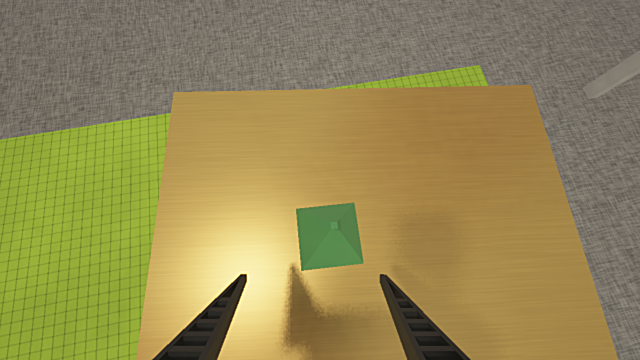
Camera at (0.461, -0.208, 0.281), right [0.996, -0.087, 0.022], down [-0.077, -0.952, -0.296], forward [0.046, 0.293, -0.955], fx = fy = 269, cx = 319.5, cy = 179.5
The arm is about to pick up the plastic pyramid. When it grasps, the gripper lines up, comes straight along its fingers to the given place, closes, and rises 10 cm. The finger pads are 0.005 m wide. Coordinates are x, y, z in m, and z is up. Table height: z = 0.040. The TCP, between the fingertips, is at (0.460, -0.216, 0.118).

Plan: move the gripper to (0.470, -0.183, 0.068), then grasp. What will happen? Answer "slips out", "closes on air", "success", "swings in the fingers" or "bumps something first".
success
